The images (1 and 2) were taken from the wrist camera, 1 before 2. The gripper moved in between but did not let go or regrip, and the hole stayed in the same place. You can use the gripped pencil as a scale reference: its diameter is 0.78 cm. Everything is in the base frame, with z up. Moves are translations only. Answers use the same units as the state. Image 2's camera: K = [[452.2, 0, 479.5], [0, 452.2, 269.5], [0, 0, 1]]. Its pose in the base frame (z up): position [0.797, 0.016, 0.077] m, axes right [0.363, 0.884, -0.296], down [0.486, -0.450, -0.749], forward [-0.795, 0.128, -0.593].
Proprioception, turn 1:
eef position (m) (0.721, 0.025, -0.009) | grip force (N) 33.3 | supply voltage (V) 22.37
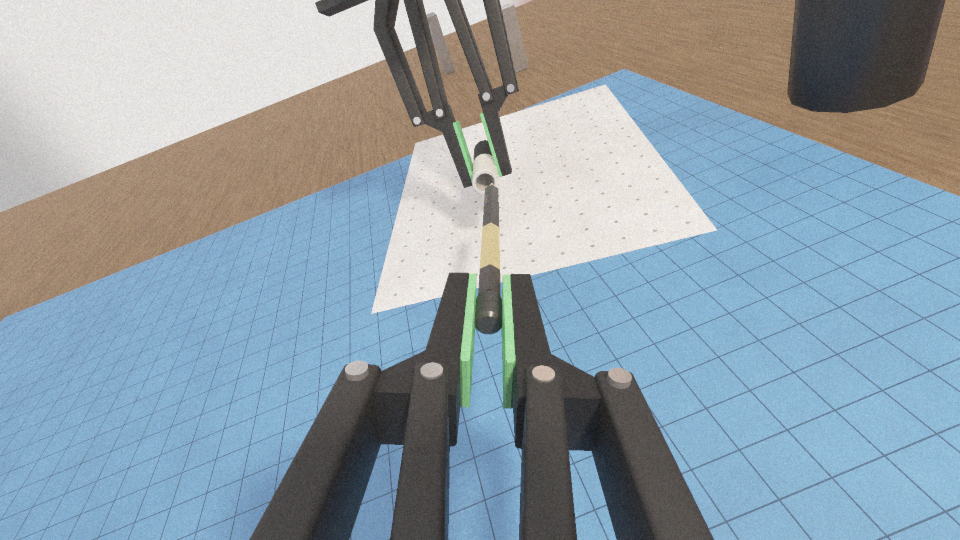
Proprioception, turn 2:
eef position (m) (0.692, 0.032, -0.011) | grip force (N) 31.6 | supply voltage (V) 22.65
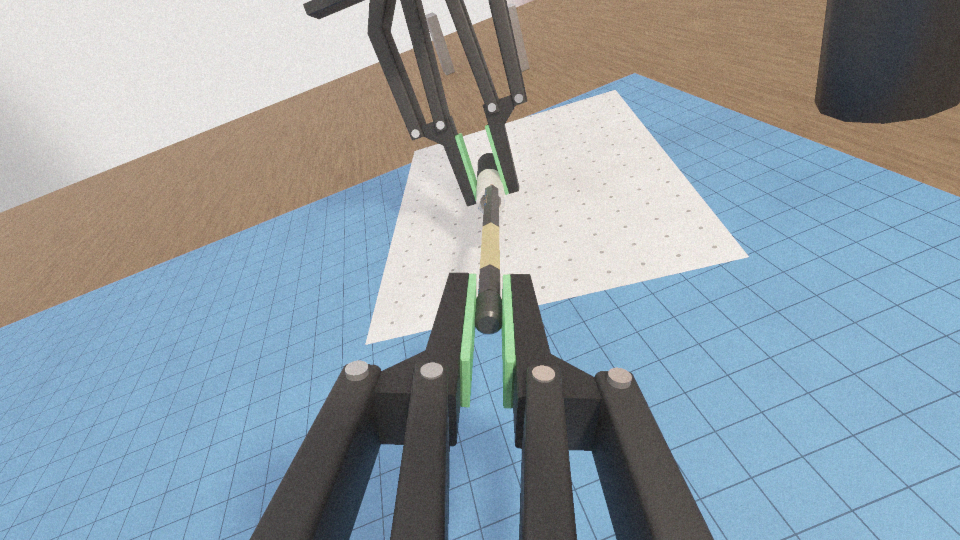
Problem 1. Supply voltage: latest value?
22.65 V

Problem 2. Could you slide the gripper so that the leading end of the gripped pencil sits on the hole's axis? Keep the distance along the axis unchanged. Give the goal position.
(0.692, 0.028, -0.021)
